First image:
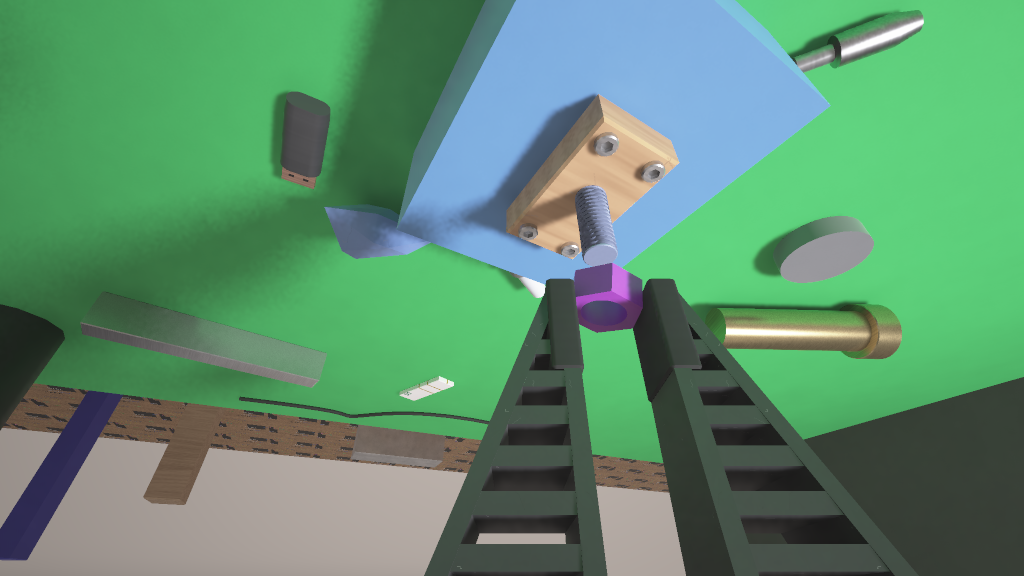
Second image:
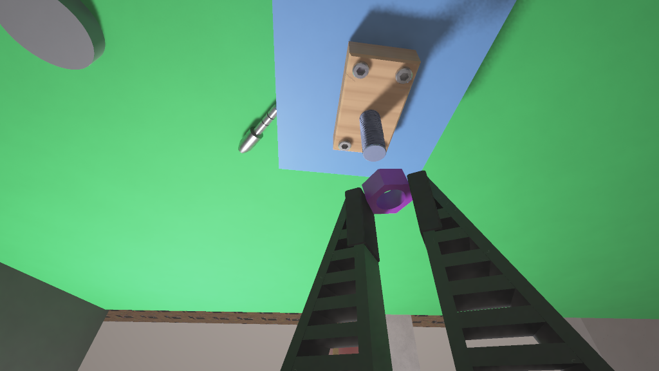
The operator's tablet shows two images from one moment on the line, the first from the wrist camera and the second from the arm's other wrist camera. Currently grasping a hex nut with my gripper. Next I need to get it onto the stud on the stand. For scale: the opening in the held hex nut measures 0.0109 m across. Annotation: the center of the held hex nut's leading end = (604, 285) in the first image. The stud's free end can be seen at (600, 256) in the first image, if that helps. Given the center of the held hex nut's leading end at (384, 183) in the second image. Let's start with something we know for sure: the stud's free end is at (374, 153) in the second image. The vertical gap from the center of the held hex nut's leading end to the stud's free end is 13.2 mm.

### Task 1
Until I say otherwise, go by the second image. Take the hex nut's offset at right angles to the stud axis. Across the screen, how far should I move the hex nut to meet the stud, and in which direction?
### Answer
2.0 mm to the left

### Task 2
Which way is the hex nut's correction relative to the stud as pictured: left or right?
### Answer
Left

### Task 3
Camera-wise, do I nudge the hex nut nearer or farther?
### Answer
nearer

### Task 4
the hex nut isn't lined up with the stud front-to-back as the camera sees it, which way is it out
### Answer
back, away from the camera

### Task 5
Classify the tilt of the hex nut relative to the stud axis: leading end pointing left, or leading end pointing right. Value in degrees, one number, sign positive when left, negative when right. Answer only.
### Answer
10

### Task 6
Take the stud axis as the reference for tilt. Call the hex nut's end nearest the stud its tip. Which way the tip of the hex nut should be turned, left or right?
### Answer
It should be turned to the right.

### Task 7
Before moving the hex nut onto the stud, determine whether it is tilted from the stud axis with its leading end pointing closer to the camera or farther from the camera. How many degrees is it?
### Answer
Farther, 2°

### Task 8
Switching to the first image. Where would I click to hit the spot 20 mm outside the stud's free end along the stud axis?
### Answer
(610, 317)

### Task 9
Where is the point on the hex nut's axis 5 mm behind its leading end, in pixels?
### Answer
(604, 301)

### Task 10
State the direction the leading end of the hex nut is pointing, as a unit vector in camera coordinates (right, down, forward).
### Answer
[0.17, -0.80, 0.58]

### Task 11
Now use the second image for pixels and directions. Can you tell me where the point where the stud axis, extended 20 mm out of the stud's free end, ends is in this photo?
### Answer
(379, 191)

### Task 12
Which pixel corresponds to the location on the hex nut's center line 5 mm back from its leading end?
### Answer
(388, 193)

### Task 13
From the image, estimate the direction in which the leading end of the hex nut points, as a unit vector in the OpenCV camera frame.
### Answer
[-0.14, -0.71, 0.69]

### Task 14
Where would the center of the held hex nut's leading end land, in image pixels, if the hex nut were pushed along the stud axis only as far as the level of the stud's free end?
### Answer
(380, 160)

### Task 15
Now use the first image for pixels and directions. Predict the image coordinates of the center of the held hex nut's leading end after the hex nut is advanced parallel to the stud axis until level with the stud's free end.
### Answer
(598, 246)
